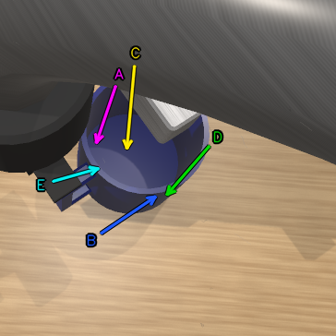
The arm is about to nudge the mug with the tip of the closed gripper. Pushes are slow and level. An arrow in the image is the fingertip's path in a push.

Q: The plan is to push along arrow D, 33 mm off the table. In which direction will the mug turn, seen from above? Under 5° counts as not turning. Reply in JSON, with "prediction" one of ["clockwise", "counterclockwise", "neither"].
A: {"prediction": "clockwise"}
